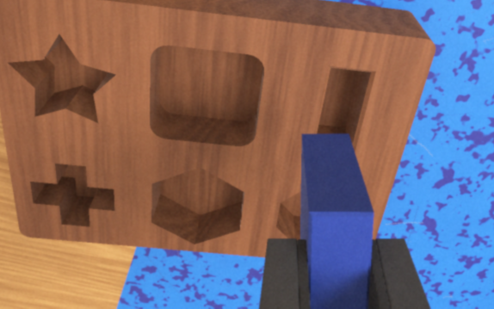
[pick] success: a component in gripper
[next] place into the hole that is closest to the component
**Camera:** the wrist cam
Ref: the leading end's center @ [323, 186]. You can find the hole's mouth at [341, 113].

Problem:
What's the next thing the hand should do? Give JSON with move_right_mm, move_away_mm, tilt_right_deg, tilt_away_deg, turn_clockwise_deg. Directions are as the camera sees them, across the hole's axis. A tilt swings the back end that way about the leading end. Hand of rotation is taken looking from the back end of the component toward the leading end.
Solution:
{"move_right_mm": 11.4, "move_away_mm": 4.0, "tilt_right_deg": -1, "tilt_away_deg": 11, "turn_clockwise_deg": 8}
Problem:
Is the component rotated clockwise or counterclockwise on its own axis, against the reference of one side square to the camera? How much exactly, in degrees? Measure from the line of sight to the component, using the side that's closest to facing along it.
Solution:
clockwise, 9°
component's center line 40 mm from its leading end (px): [337, 275]
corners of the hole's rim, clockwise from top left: [330, 69], [371, 74], [351, 153], [314, 149]
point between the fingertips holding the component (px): [334, 258]
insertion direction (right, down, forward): [-0.01, -0.45, 0.90]
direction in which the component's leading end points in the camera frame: [0.01, -0.26, 0.97]
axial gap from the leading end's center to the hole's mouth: 44.8 mm
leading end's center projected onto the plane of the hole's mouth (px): [313, 110]
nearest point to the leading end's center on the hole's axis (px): [359, 190]
